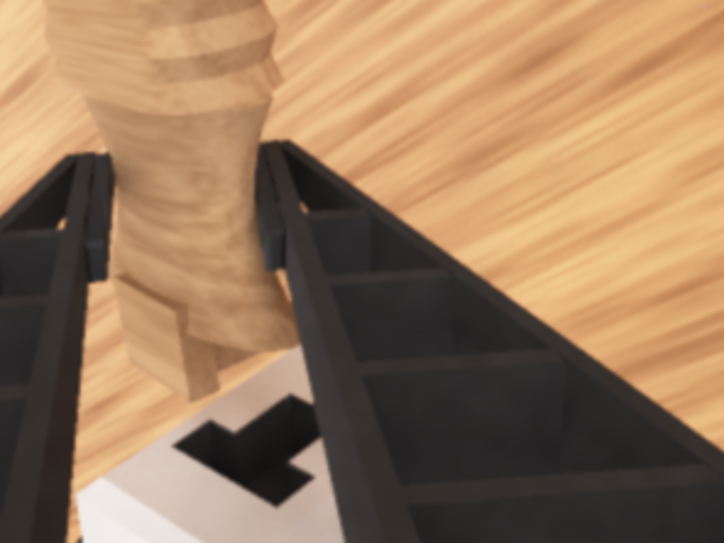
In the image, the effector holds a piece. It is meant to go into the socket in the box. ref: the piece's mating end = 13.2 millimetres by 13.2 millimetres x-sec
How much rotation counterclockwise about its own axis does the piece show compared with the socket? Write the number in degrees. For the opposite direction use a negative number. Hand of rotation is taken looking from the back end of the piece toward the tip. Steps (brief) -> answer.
Across its tip, its midline runs from (161, 383) to (254, 342)
Matched to the socket, that would run from (168, 387) to (247, 339)
So it's rolled about 11° clockwise
=> -11

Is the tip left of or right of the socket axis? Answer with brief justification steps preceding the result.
Tip at (208, 362), socket at (271, 439)
Gap along the axis ≈ 6.5 mm
Pushed straight in, it lands at (213, 410)
Its miss has a component of 55.3 px left
Scale that way ≈ 8.98 px/mm
Offset = 55.3 / 8.98 = 6.2 mm
=> Left

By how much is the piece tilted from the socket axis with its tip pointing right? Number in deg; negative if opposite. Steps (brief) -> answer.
Tip at (208, 362)
30 mm back along its center line: (166, 105)
If it were straight, that would be at (186, 114)
The difference has a component of 20.7 px left
At about 9.81 px/mm, that's 20.7 / 9.81 = 2.1 mm
Its back end leans asin(2.1 / 30) = 4° that way, so its tip points right
=> 4

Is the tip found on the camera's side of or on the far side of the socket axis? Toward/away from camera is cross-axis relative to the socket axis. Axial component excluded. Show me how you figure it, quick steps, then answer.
Tip at (208, 362), socket at (271, 439)
Gap along the axis ≈ 6.5 mm
Pushed straight in, it lands at (213, 410)
Its miss has a component of 33.5 px away from the camera
Scale that way ≈ 5.55 px/mm
Offset = 33.5 / 5.55 = 6.0 mm
=> Far side

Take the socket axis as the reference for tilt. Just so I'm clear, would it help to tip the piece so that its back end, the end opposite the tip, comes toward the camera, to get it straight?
Yes

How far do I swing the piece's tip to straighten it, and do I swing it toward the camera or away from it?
7°, away from the camera

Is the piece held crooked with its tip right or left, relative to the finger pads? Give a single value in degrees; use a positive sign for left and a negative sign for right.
-5

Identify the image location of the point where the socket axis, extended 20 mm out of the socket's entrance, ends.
(260, 281)

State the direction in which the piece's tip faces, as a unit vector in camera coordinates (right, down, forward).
[0.15, 0.94, 0.32]

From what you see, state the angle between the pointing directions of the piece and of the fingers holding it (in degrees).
92°

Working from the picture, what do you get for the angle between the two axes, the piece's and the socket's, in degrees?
8°
